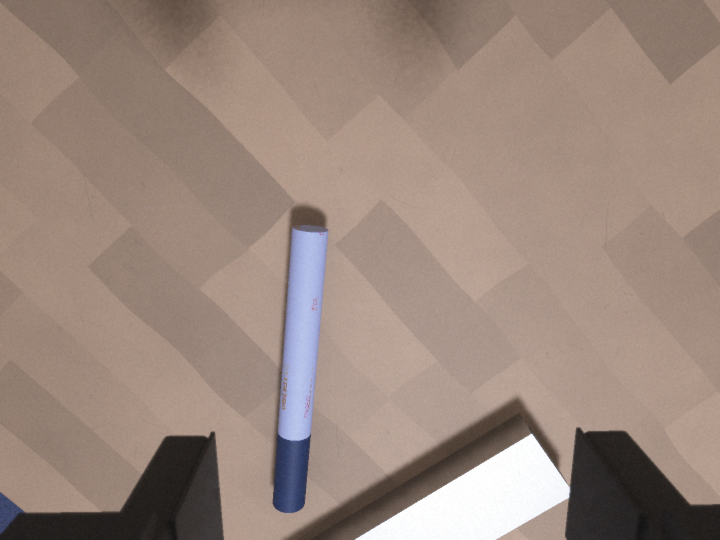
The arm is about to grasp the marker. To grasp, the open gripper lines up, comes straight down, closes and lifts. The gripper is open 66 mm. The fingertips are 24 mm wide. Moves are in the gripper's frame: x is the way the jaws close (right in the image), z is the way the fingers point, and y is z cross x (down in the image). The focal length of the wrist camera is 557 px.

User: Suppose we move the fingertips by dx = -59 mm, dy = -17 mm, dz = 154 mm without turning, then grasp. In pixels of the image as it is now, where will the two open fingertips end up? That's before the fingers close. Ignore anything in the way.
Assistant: (164, 236) and (312, 234)

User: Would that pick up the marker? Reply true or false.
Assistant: false

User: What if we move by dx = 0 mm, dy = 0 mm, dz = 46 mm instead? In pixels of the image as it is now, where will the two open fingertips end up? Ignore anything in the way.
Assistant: (260, 377) and (505, 375)

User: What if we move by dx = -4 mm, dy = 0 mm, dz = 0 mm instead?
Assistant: (198, 487) and (548, 483)

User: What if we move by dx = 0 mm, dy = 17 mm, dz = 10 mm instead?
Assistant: (236, 527) and (546, 523)

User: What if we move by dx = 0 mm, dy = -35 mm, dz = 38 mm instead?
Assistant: (246, 260) and (524, 258)

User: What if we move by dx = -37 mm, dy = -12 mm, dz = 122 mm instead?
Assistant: (195, 265) and (363, 264)
